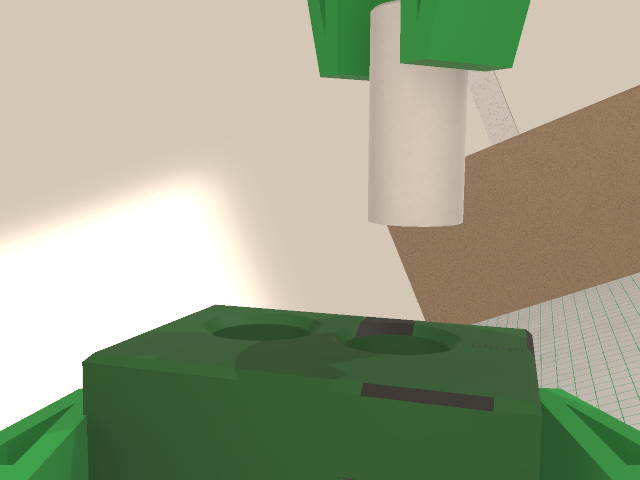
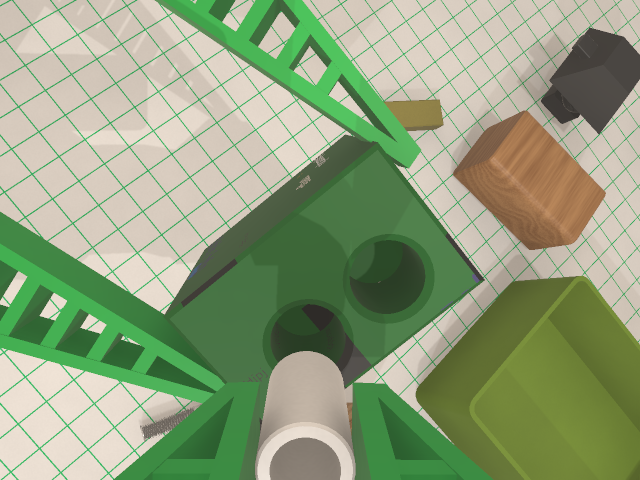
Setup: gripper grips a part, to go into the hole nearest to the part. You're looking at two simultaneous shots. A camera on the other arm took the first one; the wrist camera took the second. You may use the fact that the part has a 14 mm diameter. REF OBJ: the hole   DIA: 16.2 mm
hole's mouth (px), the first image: [396, 337]
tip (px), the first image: [414, 220]
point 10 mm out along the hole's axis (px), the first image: [398, 271]
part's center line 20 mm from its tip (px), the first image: [418, 82]
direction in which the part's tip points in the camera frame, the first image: [0.00, 0.99, 0.15]
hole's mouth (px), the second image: [308, 343]
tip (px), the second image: [306, 387]
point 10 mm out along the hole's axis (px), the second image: [310, 360]
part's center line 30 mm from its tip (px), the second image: [305, 470]
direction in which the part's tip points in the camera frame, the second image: [-0.02, -0.15, 0.99]
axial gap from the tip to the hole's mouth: 17.6 mm
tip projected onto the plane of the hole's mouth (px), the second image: [303, 352]
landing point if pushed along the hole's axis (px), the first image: [411, 336]
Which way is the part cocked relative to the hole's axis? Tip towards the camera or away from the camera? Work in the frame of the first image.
away
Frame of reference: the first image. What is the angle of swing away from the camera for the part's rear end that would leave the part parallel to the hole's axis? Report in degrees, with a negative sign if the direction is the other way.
3
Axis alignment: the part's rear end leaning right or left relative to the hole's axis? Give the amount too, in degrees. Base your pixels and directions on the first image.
0 degrees
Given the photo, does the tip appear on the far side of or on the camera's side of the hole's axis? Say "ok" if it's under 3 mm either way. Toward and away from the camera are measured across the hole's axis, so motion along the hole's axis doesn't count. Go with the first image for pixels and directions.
ok
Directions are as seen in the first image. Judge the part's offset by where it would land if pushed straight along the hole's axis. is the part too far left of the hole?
no
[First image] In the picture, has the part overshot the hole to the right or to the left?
It has overshot to the right.
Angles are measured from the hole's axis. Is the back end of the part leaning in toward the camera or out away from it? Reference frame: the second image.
toward
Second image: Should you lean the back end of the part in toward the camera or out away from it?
away
